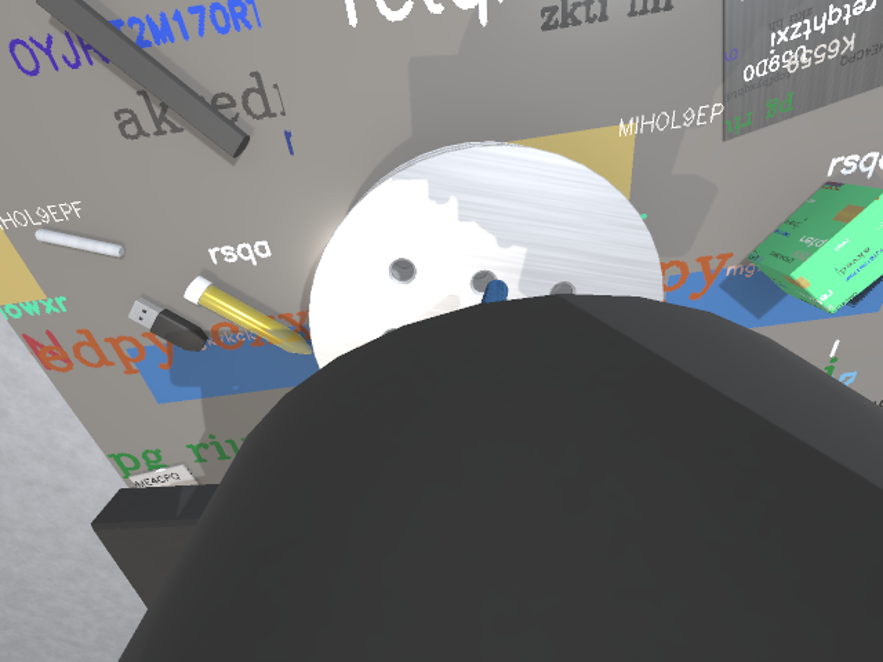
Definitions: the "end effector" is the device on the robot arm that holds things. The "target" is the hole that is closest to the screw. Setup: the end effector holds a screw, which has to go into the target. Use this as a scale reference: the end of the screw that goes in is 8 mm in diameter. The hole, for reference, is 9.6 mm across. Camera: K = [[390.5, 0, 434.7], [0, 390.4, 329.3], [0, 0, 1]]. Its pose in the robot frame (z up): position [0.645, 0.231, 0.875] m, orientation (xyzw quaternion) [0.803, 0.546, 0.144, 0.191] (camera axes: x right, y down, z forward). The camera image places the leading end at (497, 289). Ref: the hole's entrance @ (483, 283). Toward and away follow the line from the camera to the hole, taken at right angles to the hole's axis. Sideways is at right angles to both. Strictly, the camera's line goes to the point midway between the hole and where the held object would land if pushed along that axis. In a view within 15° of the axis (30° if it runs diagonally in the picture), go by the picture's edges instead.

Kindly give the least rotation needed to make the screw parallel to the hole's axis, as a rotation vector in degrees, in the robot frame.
[-14, 6, 0]
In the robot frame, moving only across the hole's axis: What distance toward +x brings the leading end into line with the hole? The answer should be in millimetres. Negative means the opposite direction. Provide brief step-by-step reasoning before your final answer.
Move to the right ≈ -3.7 mm, along [-0.04, 1.00, 0.00]
Move away from the viewer ≈ 7.8 mm, along [1.00, 0.04, 0.00]
x: -3.7 × -0.04 + 7.8 × 1.0 = 7.9 mm
Final answer: +7.9
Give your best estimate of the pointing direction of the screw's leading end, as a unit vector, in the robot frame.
[0.10, 0.24, -0.97]
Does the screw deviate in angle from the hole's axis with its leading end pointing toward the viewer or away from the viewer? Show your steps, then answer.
Leading end at (497, 289)
10 mm back along its center line: (494, 300)
If it were straight, that would be at (502, 301)
The difference has a component of 3.0 px toward the viewer
At about 2.76 px/mm, that's 3.0 / 2.76 = 1.1 mm
Its rear end leans asin(1.1 / 10) = 6° that way, so its leading end points away from the viewer
Final answer: away
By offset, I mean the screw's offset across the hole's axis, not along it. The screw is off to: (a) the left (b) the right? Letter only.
b
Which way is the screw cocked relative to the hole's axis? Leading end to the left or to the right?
right
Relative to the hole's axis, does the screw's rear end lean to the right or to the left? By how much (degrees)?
13° left
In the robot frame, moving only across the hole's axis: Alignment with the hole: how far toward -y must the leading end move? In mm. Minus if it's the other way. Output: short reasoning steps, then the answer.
Move to the right ≈ -3.7 mm, along [-0.04, 1.00, 0.00]
Move away from the viewer ≈ 7.8 mm, along [1.00, 0.04, 0.00]
y: -3.7 × 1.0 + 7.8 × 0.04 = -3.4 mm
Final answer: +3.4
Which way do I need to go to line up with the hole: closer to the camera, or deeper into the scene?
Deeper into the scene.
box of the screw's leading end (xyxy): [486, 279, 508, 299]
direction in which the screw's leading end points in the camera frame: [0.23, -0.45, 0.86]
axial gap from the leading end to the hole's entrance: 28.9 mm
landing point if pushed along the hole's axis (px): (485, 263)
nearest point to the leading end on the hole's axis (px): (494, 312)
